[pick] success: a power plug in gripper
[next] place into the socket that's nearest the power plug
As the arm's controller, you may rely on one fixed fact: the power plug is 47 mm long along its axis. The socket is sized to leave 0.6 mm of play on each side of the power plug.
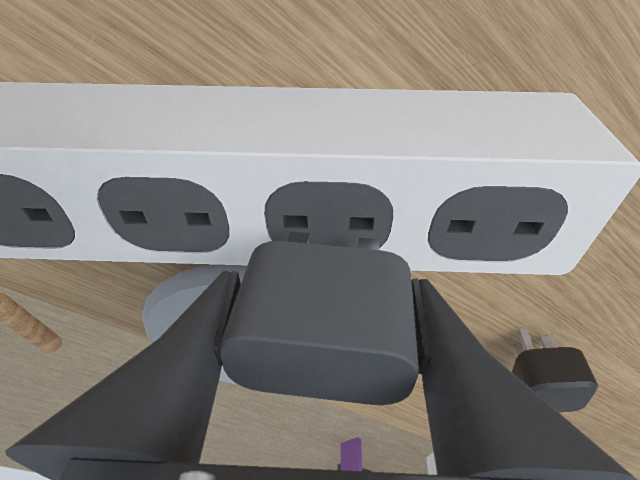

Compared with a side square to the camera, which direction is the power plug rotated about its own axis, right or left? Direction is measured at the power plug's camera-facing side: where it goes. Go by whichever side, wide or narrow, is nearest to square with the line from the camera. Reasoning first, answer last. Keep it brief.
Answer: Across its leading end, its midline runs from (290, 235) to (378, 242)
Square to the camera, that would run from (290, 233) to (377, 244)
So it's rolled about 3° left
Answer: Left
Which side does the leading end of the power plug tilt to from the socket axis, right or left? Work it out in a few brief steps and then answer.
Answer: Leading end at (333, 238)
30 mm back along its center line: (324, 315)
If it were straight, that would be at (332, 318)
The difference has a component of 8.4 px left
At about 3.78 px/mm, that's 8.4 / 3.78 = 2.2 mm
Its back end leans asin(2.2 / 30) = 4° that way, so its leading end points right
Answer: Right
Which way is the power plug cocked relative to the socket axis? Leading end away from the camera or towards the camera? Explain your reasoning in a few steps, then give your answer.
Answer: If it were straight, the power plug would be seen about 45° from end-on
It's seen about 43° from end-on
Its back end leans 45 - 43 = 2° towards the camera, so its leading end points away from the camera
Answer: Away
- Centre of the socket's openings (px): (328, 223)
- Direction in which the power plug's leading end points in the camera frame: [0.11, -0.67, 0.73]
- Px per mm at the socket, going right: 3.0
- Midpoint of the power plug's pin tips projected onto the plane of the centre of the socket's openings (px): (334, 223)
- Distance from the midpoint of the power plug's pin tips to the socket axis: 1.9 mm
